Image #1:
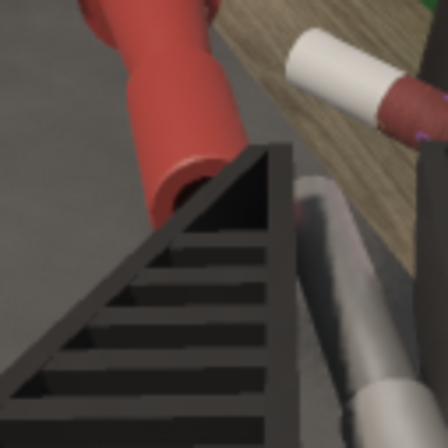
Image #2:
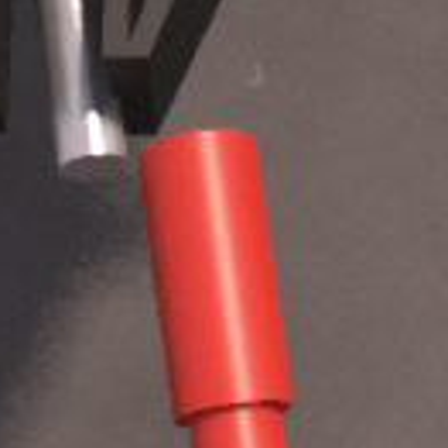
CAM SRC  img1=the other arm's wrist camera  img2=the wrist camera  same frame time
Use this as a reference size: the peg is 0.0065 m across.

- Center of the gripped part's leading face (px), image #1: [208, 208]
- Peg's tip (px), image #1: [310, 205]
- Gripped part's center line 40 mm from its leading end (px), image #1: [162, 33]
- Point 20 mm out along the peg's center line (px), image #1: [274, 108]
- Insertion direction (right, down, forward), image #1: [0.17, 0.49, -0.86]
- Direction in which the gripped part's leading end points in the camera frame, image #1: [0.17, 0.48, -0.86]
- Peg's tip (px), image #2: [93, 167]
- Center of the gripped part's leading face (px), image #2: [195, 151]
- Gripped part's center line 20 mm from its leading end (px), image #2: [226, 369]
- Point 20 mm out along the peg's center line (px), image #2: [123, 384]
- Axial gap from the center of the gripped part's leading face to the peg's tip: 0 mm
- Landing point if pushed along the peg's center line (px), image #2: [195, 149]
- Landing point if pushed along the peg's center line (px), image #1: [208, 209]
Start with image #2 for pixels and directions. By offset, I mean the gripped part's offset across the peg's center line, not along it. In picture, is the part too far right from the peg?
Yes
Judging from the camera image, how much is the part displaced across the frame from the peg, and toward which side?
10 mm toward the right
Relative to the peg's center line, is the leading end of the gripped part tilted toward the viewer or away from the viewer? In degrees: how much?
0°
